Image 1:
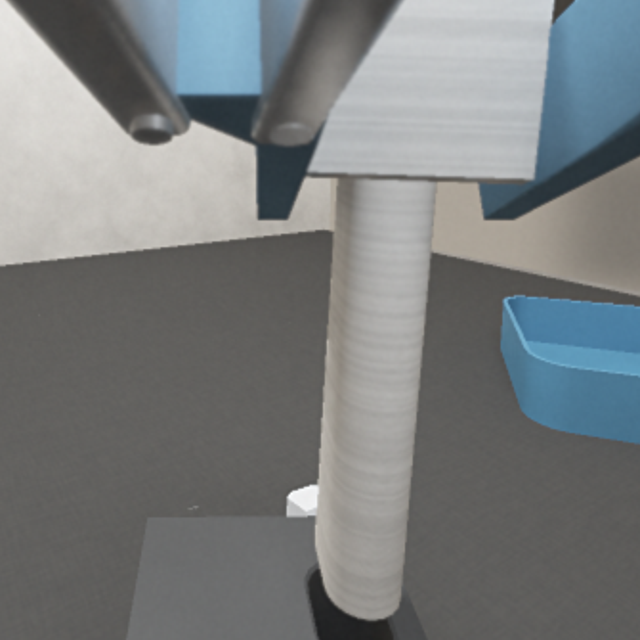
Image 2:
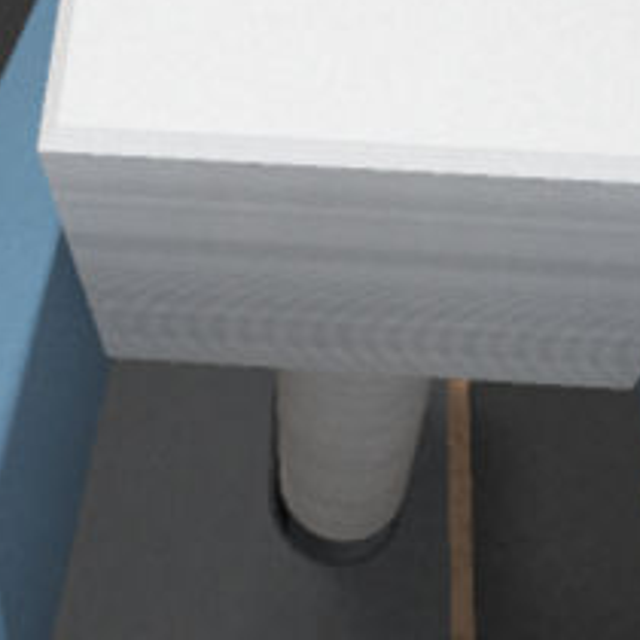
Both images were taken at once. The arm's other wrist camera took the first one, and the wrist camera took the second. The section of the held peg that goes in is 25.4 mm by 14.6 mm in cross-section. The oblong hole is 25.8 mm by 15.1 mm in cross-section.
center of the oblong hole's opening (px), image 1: [348, 608]
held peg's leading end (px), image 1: [354, 570]
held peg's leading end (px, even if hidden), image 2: [344, 429]
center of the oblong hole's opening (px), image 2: [336, 449]
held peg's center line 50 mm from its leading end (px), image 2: [358, 285]
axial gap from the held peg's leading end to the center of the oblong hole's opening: 8.8 mm
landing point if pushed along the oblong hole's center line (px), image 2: [344, 449]
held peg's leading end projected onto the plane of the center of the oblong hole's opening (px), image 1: [353, 608]
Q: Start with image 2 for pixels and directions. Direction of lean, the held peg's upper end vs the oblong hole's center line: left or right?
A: right
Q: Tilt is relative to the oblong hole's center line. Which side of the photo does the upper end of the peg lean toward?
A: The right.
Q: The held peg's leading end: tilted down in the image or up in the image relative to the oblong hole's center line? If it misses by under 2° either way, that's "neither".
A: neither
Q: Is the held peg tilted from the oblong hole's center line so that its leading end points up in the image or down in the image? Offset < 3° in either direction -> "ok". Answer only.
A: ok
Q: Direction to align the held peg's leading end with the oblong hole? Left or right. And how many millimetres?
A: left, 1.0 mm
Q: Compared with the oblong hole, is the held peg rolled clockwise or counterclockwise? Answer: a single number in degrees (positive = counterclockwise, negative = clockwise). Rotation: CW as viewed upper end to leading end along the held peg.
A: -1
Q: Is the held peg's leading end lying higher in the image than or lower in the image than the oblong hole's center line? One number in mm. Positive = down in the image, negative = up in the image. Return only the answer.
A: 0.0
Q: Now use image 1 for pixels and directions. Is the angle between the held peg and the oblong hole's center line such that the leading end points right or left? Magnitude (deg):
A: left, 2°
